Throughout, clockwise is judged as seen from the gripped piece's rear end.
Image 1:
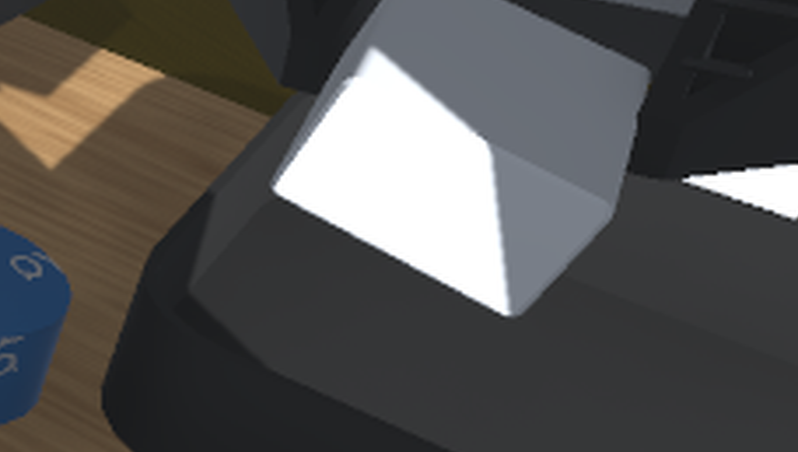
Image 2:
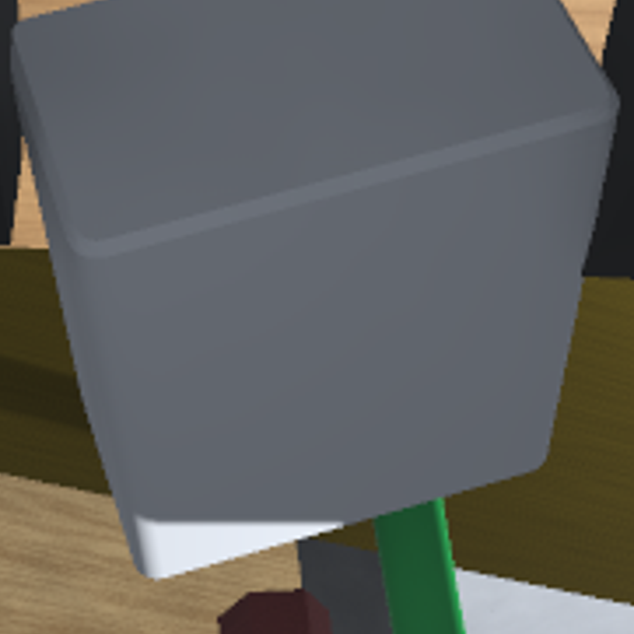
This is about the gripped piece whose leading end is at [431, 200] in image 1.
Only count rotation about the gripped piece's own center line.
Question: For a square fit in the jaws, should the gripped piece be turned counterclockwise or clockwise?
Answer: Clockwise

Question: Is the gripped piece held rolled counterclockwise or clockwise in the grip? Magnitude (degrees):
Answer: 19° counterclockwise
